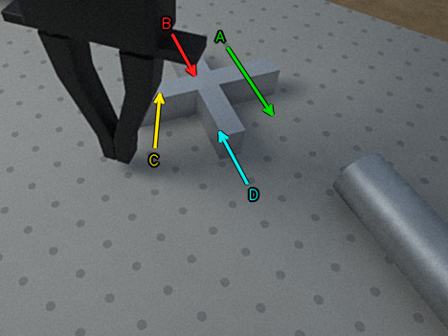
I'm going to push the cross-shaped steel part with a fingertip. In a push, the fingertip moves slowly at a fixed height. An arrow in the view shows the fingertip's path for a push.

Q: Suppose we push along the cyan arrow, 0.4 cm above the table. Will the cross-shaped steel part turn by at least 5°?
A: No
